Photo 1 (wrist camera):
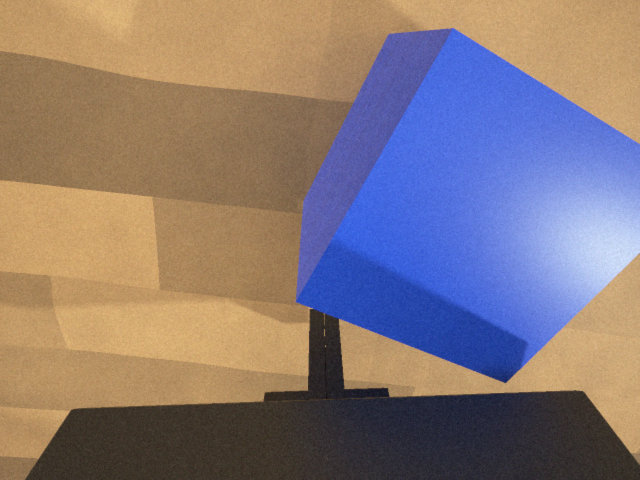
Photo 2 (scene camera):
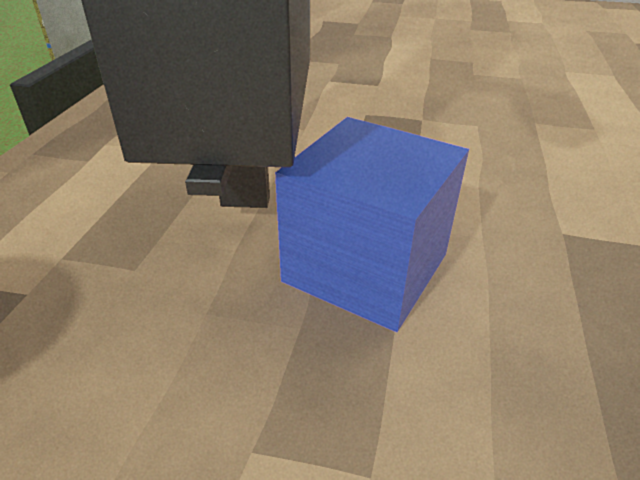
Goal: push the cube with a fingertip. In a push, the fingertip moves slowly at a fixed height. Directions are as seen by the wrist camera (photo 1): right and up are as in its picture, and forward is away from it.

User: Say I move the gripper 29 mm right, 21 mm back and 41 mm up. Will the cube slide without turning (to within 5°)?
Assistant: No

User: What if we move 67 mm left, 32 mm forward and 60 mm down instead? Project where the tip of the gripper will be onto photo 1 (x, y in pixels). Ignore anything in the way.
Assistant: (173, 449)

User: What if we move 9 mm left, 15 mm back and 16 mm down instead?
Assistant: (296, 395)

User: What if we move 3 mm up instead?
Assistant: (324, 324)
